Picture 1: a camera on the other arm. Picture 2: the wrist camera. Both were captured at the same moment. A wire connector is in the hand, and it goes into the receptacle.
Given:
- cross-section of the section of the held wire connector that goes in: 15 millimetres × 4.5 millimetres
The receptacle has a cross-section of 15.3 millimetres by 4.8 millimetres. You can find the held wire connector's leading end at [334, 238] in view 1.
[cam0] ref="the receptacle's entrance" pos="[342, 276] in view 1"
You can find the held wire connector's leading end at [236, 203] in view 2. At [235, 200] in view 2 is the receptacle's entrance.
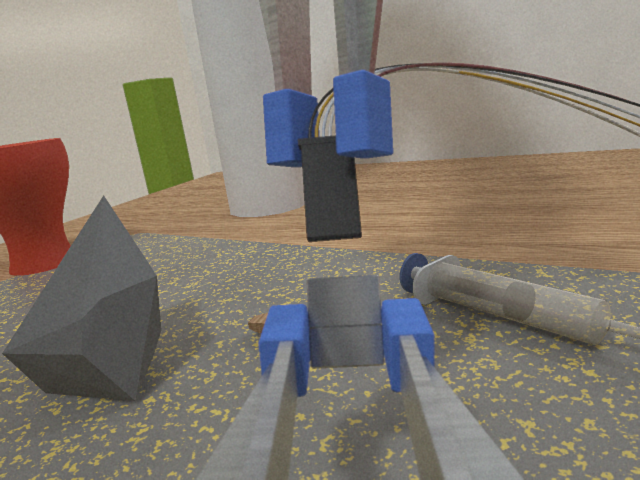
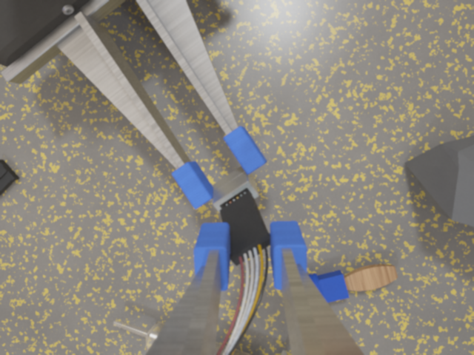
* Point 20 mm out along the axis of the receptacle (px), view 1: [338, 205]
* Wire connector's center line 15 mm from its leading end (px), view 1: [330, 187]
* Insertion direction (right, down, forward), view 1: [0.05, 0.99, -0.09]
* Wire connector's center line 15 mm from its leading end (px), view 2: [243, 225]
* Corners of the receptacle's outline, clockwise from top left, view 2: [218, 205], [247, 187], [253, 195], [225, 213]
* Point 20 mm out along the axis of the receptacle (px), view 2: [238, 221]
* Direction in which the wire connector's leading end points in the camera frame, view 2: [-0.20, -0.49, 0.85]
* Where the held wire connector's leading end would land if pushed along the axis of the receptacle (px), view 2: [235, 193]
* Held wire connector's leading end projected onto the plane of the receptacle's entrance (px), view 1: [336, 276]
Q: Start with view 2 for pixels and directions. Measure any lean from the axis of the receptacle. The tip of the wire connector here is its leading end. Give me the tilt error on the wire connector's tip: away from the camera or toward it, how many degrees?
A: Toward the camera, 9.3°
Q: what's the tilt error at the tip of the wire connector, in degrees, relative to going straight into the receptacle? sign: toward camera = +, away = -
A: +9.3°
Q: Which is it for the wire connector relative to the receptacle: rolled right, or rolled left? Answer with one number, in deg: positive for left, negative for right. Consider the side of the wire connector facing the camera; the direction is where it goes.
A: -1.1
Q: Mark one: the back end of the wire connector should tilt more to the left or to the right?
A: left
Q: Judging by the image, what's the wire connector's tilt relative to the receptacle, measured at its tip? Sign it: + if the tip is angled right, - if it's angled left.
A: -6.7°
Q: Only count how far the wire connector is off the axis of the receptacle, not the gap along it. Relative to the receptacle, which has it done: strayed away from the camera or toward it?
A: toward
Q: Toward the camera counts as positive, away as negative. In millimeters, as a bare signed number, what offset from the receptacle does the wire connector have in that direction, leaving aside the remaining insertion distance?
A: 3.3
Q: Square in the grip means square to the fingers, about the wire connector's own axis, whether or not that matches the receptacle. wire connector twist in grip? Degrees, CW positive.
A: -30.3°
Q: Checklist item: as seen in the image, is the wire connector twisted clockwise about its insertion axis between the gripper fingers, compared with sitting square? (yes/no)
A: No
